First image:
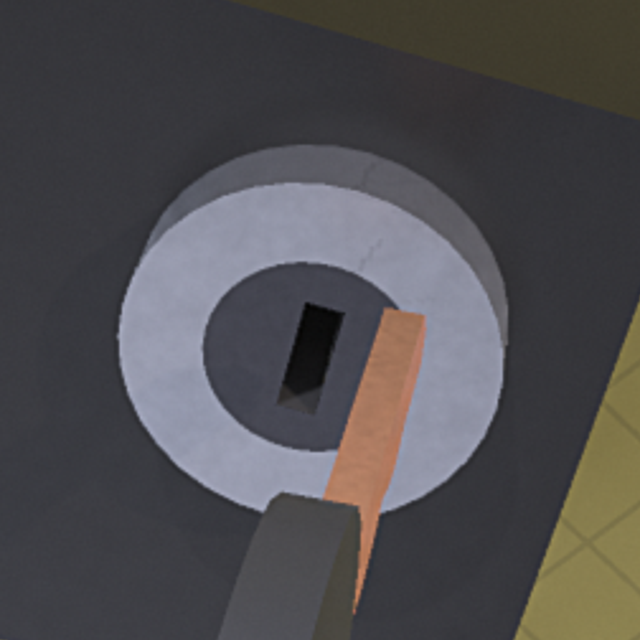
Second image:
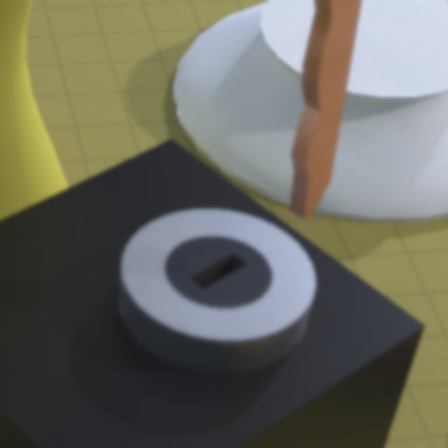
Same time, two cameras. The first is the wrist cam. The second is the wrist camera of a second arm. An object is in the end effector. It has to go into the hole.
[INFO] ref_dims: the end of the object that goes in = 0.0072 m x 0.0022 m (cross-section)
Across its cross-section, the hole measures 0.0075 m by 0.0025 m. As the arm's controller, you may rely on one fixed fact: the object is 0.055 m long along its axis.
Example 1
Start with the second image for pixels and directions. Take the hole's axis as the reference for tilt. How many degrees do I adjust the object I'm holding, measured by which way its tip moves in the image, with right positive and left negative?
-2°

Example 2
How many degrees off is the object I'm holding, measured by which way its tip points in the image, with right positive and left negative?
2°

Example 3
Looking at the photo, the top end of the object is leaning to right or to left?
left

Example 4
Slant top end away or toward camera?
toward

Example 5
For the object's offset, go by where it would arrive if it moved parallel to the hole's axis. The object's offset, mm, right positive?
8 mm

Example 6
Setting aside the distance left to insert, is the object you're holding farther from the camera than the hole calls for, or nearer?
Farther

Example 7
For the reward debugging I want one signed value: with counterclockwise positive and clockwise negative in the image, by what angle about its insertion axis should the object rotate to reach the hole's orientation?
-8°

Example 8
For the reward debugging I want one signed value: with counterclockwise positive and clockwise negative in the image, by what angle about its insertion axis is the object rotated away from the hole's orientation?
8°

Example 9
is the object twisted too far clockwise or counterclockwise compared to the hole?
counterclockwise
